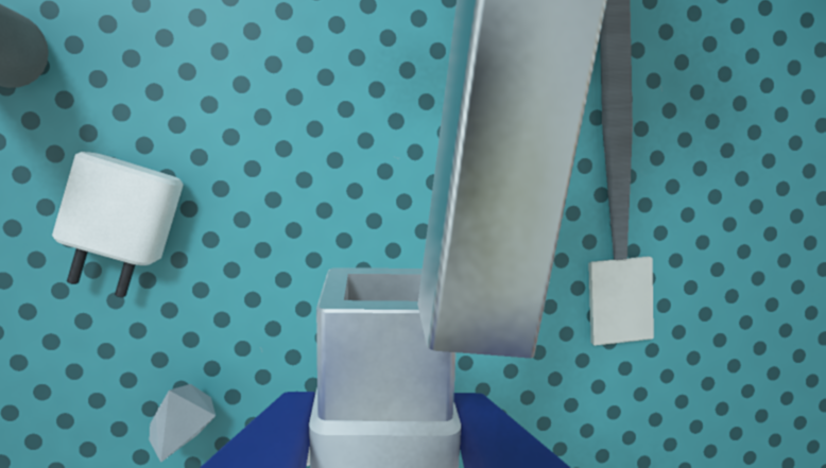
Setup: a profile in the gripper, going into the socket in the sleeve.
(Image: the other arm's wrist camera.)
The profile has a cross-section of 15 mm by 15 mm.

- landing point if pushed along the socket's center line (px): (470, 335)
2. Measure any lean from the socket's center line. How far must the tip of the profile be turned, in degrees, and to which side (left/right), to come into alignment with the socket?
5 degrees, right
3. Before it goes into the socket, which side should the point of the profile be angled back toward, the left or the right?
It should be angled back toward the right.
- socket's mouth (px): (385, 286)
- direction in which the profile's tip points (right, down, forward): [-0.09, 0.96, 0.26]
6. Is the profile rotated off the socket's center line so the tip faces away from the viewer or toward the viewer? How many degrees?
4° away
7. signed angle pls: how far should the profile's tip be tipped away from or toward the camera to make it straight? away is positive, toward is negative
-4°
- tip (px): (470, 327)
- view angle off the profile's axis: 63°
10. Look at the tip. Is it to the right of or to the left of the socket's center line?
right
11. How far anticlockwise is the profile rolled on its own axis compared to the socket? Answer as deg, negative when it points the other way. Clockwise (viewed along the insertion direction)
0
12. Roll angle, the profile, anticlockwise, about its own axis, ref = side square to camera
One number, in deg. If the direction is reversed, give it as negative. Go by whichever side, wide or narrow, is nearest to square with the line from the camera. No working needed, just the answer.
16
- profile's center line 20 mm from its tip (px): (491, 199)
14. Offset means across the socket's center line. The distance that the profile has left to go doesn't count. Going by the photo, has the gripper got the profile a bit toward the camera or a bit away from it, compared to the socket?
A bit toward the camera, 20.1 mm.
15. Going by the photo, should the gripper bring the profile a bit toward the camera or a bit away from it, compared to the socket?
A bit away from the camera, 20.1 mm.
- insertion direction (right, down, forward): [-0.01, 0.98, 0.18]
